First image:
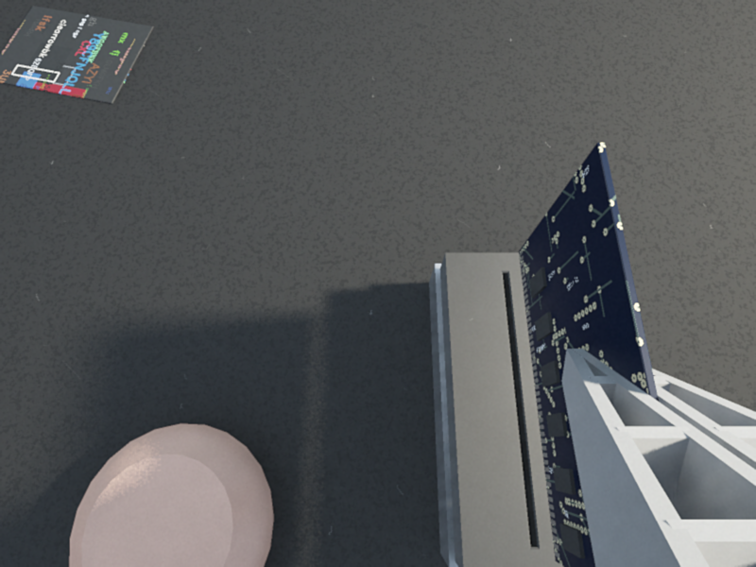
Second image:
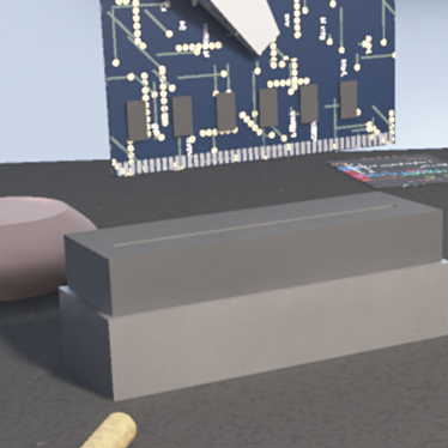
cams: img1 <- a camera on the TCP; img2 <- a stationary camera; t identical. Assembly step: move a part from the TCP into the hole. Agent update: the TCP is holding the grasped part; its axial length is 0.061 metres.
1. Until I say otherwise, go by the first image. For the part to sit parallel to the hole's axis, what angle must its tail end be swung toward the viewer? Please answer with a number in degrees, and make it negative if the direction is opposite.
0
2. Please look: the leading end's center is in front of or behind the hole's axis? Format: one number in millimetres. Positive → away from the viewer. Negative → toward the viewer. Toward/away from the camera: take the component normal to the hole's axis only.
0.1
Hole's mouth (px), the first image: (518, 395)
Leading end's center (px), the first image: (537, 388)
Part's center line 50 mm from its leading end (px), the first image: (615, 360)
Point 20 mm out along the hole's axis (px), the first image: (537, 389)
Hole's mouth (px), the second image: (262, 224)
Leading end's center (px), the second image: (261, 159)
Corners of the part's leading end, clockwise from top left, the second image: (119, 175), (386, 144), (389, 144), (121, 176)
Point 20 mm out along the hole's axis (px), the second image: (260, 159)
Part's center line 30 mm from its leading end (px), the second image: (257, 58)
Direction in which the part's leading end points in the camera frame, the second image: [0.03, 0.96, 0.29]
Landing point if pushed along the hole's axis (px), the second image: (263, 224)
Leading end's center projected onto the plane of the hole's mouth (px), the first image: (518, 395)
